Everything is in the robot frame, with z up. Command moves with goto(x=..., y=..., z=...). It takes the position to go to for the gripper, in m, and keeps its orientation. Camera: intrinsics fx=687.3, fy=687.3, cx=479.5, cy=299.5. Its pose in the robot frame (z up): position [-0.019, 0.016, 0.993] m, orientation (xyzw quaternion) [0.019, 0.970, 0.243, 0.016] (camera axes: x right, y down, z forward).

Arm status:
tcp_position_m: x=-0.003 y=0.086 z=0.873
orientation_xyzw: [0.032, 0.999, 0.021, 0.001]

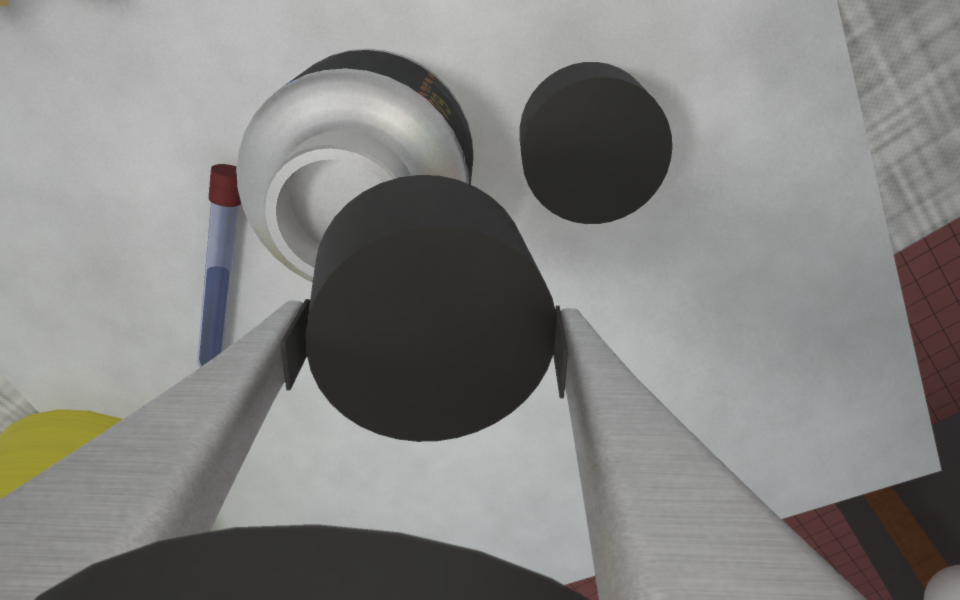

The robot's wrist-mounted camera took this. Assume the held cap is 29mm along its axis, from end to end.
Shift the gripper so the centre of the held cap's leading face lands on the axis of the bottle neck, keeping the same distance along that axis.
goto(x=0.025, y=0.087, z=0.873)
